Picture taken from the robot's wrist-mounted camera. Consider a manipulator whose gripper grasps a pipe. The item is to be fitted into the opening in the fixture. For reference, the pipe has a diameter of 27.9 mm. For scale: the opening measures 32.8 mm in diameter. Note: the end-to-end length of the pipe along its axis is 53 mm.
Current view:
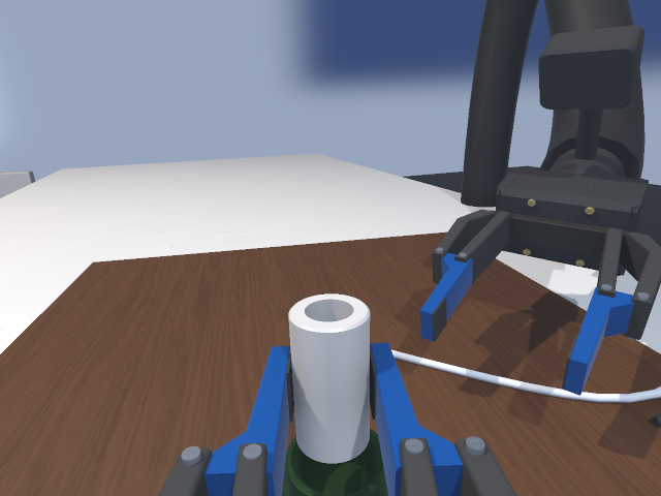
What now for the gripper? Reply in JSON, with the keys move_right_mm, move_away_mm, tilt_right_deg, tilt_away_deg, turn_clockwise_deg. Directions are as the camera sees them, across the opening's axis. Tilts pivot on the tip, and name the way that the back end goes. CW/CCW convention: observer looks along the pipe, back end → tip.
{"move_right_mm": 1.5, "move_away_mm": 0.0, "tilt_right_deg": 0, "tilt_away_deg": 0, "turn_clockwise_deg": 0}
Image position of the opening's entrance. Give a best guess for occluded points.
x=337, y=455
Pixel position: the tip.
x=332, y=434
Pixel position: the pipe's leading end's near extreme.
x=333, y=463
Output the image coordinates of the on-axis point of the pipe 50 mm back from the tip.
x=329, y=316
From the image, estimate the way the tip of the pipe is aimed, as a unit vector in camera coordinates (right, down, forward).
[0.03, 0.95, 0.31]
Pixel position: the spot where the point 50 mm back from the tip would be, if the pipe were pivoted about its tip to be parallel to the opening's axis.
x=329, y=316
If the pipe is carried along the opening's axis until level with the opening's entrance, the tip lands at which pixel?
x=333, y=455
